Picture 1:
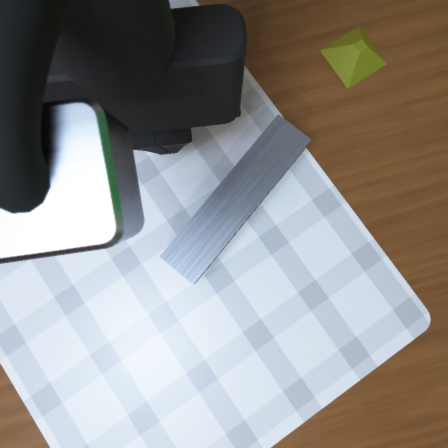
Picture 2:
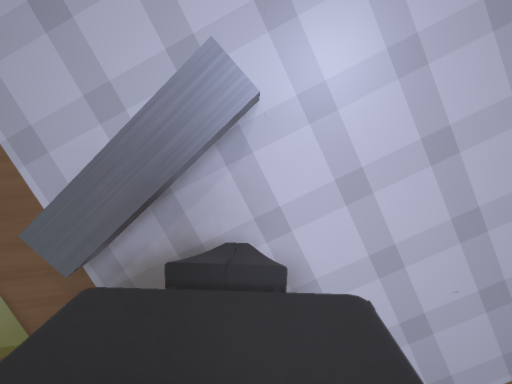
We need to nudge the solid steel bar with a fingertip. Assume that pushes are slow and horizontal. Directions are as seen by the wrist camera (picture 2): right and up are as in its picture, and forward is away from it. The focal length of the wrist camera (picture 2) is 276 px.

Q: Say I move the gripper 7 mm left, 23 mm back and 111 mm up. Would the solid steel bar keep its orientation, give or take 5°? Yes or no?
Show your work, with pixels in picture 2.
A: The push goes from [237, 249] to [218, 22].
In picture 2, it goes mostly up.
The center of mass is at [145, 164]. Projected to the push's height, it's at [151, 162].
The push's line passes right of the center of mass.
Pushing up, right of the center of mass, turns it counterclockwise.
Answer: No
